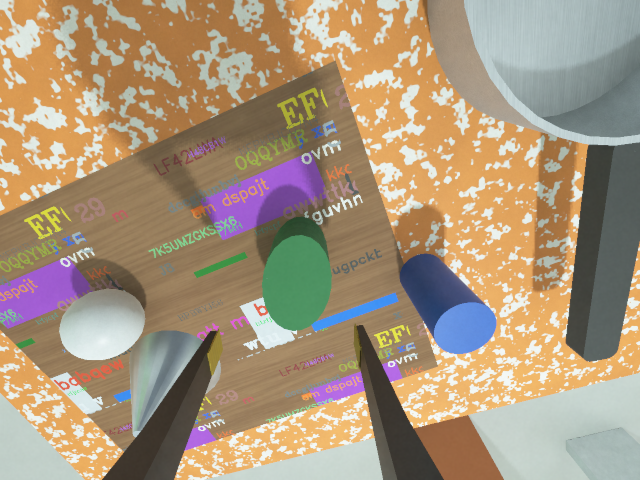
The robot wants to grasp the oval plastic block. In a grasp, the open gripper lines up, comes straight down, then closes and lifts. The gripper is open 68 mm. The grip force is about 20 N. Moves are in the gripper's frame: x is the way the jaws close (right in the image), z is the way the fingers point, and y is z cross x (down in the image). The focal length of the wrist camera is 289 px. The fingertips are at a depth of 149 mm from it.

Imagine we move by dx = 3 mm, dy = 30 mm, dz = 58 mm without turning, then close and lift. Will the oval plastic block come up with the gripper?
No

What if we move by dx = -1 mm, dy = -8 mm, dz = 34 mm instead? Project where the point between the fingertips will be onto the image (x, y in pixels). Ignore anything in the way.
[290, 288]

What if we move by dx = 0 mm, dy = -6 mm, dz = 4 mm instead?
[288, 322]

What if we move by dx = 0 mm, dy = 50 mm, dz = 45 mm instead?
[296, 351]

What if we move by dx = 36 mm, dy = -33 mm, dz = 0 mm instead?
[359, 277]

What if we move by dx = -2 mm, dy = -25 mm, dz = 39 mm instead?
[287, 260]

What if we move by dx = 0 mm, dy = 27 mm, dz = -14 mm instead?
[289, 399]

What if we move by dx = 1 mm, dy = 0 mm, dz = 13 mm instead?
[291, 320]

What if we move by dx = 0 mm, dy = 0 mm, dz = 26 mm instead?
[290, 307]
